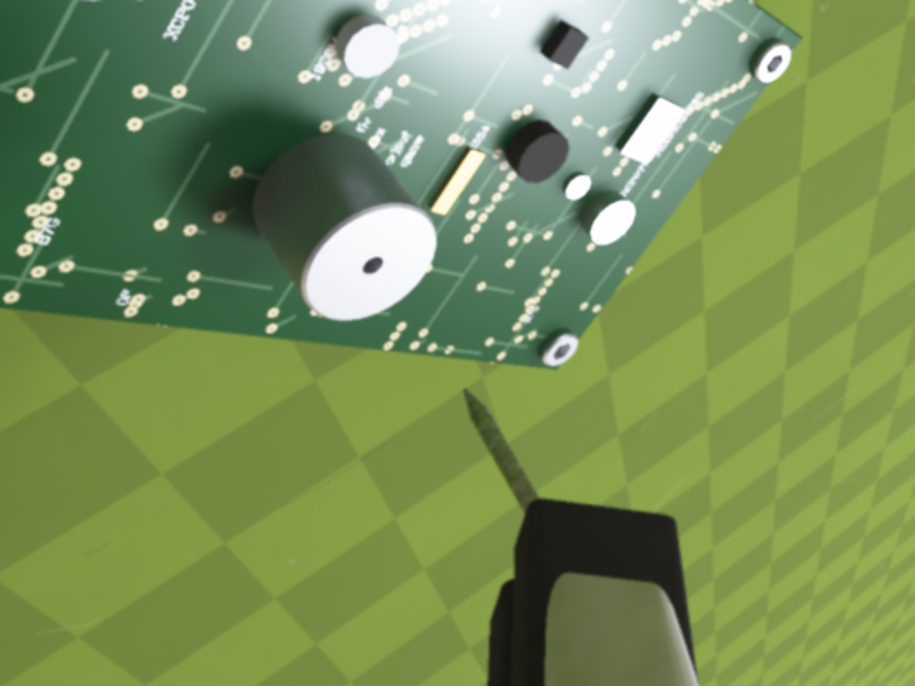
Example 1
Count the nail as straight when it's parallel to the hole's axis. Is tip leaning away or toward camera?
toward
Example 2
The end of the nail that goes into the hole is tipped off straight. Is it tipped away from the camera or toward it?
toward
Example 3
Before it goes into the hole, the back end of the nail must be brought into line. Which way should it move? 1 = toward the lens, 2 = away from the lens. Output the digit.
1
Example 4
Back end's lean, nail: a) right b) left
b
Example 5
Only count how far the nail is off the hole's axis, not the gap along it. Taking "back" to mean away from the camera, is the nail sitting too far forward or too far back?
too far forward
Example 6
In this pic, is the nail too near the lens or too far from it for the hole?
Too near
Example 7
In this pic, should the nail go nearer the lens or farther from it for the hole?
Farther
